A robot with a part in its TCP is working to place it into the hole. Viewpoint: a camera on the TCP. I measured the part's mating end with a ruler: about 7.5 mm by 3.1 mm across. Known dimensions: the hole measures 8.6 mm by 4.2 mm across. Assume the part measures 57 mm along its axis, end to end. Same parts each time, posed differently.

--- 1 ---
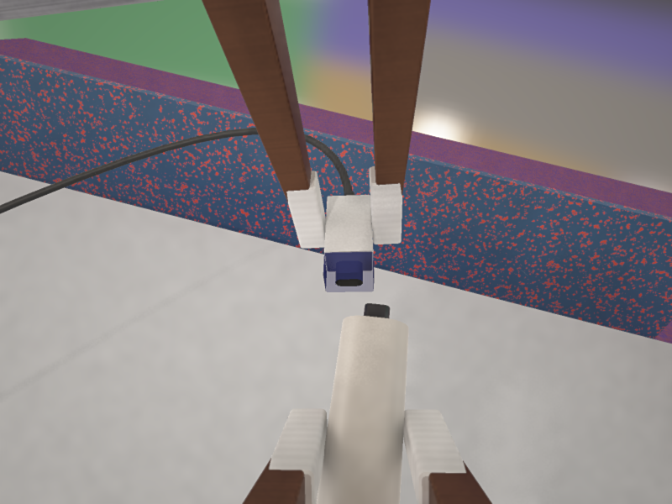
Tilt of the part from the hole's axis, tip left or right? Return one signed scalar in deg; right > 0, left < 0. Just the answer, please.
7
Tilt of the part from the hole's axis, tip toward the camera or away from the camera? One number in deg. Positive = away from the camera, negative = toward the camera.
-6
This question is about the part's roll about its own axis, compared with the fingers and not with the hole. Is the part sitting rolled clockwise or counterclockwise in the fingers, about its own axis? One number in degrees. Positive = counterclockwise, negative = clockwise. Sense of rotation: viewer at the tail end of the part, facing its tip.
0
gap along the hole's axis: 8.3 mm

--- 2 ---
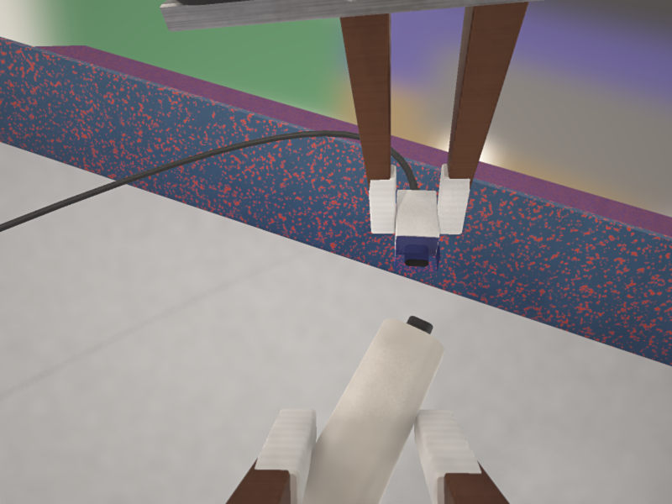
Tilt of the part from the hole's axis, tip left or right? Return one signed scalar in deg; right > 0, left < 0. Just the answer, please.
24
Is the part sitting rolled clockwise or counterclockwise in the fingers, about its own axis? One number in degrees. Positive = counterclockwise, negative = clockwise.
1
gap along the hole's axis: 27.9 mm

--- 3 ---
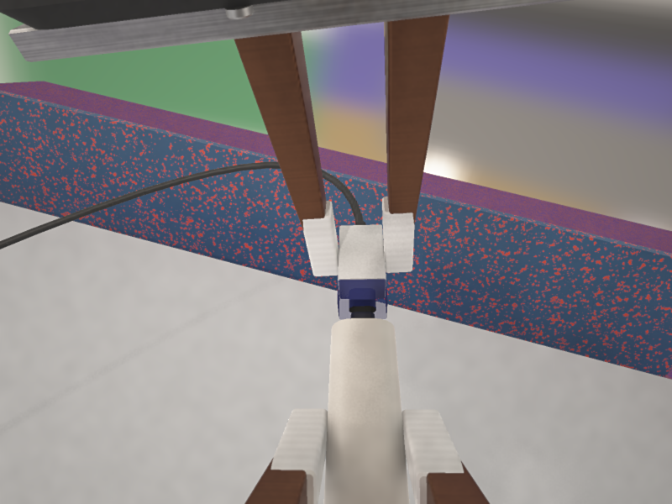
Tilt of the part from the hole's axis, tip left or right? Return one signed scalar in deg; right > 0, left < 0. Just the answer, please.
0
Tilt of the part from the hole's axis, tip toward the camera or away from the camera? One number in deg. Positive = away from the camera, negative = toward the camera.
0
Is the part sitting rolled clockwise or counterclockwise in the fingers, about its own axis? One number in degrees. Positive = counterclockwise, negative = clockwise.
0
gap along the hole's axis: 1.7 mm

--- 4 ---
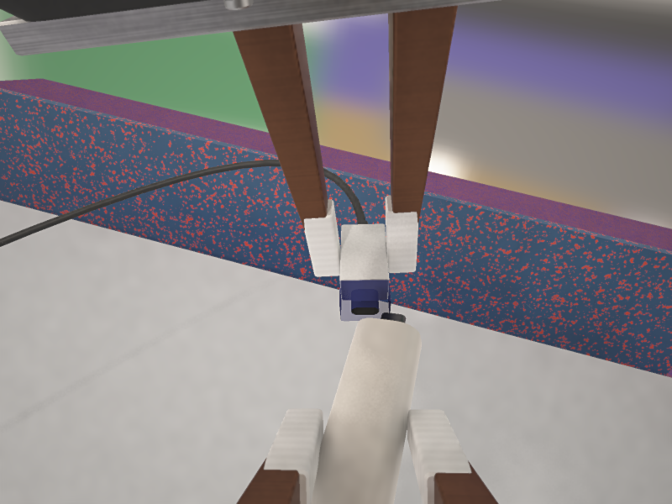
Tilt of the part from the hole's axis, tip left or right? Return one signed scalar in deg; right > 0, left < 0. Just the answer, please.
16
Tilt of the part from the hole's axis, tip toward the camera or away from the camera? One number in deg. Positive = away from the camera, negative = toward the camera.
0
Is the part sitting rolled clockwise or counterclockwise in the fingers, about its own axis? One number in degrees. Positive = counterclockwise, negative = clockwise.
11
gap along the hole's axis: 1.1 mm
